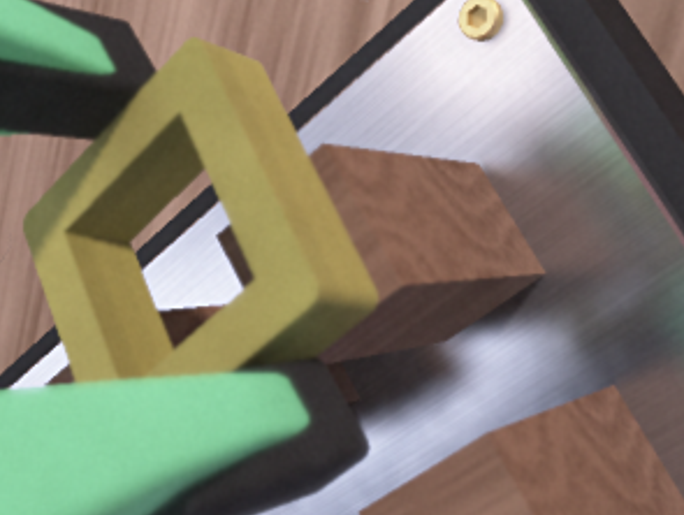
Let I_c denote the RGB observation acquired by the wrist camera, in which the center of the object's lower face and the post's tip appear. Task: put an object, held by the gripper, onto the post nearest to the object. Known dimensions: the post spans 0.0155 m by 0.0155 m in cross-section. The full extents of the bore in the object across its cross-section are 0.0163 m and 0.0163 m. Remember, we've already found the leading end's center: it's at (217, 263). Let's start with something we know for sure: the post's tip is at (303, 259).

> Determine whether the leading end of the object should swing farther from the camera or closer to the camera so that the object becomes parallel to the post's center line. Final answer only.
farther

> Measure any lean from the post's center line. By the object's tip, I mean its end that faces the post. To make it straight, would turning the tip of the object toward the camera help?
No

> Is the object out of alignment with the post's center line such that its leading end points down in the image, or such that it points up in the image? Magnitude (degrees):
down, 7°

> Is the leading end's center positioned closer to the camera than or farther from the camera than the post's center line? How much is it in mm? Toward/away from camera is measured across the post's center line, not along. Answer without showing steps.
farther, 1 mm

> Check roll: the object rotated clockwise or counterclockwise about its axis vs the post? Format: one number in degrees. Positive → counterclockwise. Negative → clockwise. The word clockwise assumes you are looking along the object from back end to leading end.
2

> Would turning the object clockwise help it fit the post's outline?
Yes.

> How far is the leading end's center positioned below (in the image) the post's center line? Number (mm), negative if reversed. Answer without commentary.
0

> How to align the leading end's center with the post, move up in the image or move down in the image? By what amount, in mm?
0 mm
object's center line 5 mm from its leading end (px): (174, 256)
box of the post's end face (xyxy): [215, 143, 402, 371]
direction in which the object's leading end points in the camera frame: [0.59, 0.11, 0.80]
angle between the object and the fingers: 8°
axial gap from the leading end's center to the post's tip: 11 mm
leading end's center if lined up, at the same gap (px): (229, 261)
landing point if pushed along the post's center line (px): (293, 260)
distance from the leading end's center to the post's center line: 1 mm
